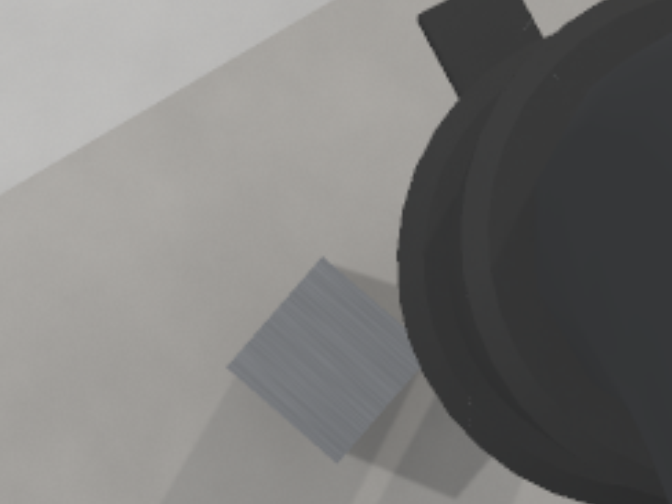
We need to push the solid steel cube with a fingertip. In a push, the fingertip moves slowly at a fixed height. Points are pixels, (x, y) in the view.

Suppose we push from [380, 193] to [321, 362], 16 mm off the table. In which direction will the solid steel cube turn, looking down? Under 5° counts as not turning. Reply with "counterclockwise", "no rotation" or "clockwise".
counterclockwise

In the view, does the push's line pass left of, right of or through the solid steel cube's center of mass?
Left of it

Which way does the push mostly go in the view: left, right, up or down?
down
